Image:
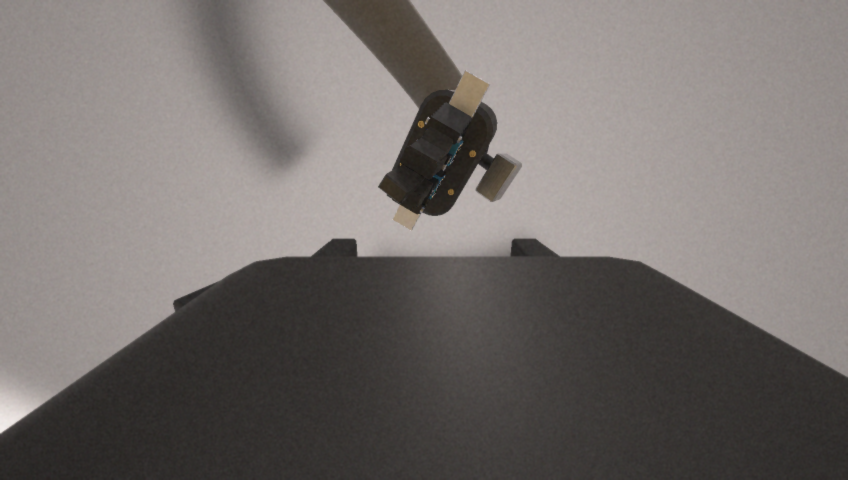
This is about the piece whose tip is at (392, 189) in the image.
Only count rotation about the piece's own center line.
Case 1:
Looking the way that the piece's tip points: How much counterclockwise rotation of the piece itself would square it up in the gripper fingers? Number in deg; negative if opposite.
-8
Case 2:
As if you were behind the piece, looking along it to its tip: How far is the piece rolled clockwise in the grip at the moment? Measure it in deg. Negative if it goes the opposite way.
-8
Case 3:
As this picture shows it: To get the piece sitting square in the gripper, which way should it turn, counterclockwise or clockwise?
counterclockwise
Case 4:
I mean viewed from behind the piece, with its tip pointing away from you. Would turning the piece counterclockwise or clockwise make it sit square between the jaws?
clockwise
